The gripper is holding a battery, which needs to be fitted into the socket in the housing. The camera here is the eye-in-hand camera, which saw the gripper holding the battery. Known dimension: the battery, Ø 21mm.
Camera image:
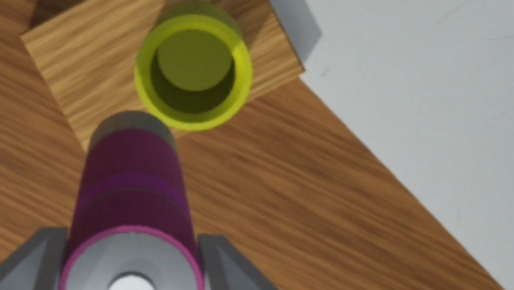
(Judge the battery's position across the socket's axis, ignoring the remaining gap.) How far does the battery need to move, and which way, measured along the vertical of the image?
16 mm toward the top
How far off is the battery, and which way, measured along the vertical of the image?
16 mm toward the bottom
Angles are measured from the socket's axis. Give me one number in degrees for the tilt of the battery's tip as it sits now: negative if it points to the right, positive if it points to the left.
+6°
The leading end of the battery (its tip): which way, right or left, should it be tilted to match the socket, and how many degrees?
Right, 6°
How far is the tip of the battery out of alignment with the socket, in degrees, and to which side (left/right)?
6 degrees, left
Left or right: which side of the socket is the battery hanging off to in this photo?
left
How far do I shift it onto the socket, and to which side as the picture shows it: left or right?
14 mm to the right
